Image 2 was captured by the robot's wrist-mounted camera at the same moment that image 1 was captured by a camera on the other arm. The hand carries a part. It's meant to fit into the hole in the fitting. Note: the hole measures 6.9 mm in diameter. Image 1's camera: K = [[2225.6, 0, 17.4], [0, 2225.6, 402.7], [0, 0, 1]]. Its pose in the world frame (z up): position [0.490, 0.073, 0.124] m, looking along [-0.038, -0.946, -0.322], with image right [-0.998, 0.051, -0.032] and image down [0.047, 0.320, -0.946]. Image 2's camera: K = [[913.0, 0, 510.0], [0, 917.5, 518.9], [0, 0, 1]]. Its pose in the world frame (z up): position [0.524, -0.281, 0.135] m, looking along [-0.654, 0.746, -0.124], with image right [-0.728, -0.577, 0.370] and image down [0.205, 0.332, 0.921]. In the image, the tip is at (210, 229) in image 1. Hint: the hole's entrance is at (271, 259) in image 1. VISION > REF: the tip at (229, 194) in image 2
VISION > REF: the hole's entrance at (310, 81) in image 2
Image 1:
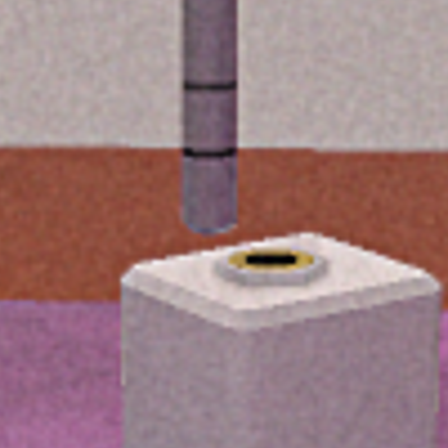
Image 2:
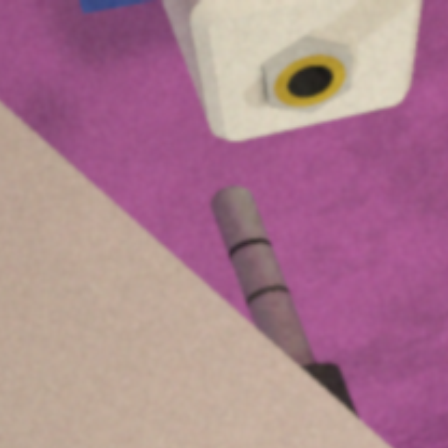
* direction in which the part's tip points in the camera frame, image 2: [-0.37, -0.92, 0.12]
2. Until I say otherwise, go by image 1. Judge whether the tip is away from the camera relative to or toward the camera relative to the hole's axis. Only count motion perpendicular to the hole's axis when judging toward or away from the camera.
toward
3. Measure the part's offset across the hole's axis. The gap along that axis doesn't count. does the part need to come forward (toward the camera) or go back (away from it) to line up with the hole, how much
back, 16 mm
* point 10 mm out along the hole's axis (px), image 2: (334, 143)
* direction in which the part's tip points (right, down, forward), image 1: [0.03, 0.95, 0.32]
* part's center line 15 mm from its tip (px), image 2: (264, 287)
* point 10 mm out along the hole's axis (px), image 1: (271, 180)
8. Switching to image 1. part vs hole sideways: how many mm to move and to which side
7 mm, right
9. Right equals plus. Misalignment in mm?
-7 mm
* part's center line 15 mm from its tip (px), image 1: (209, 100)
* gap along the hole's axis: 8 mm
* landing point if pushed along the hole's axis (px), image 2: (210, 146)
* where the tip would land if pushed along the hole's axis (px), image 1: (210, 297)
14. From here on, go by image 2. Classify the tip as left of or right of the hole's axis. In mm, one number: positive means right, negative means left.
-17
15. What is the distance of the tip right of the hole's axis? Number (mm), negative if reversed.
-17
